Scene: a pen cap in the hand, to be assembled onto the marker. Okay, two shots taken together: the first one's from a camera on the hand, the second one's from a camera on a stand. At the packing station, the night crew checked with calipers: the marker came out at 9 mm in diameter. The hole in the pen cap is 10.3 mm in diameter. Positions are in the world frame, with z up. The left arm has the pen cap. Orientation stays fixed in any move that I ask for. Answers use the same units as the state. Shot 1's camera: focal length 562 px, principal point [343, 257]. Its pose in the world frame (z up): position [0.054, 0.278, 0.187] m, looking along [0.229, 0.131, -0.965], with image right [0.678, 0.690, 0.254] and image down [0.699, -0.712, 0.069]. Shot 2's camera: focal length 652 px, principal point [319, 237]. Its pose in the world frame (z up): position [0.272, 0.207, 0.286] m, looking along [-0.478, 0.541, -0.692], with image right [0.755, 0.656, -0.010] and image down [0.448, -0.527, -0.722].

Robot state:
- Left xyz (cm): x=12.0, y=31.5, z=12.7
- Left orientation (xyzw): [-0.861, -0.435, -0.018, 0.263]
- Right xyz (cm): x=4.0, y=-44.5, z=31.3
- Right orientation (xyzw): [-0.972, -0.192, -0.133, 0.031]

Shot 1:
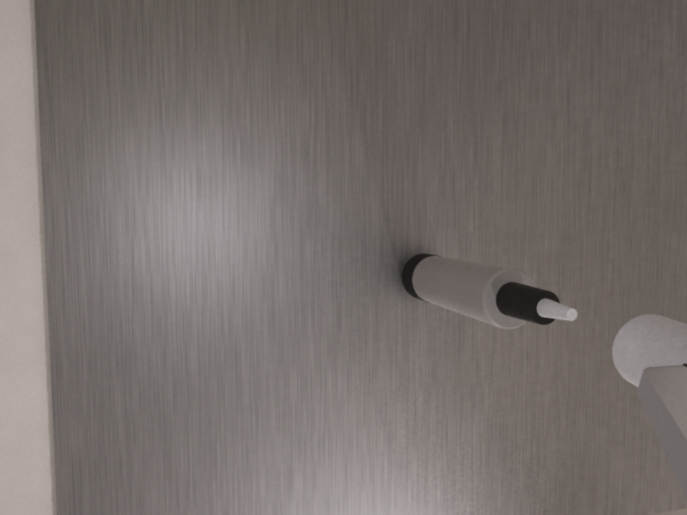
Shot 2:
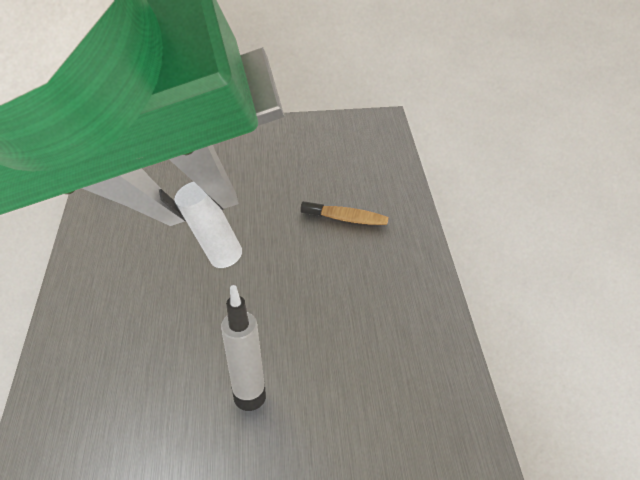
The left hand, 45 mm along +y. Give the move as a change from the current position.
x=0.0, y=4.5, z=0.0
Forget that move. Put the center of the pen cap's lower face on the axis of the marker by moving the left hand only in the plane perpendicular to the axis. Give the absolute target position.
x=11.8, y=31.7, z=12.7
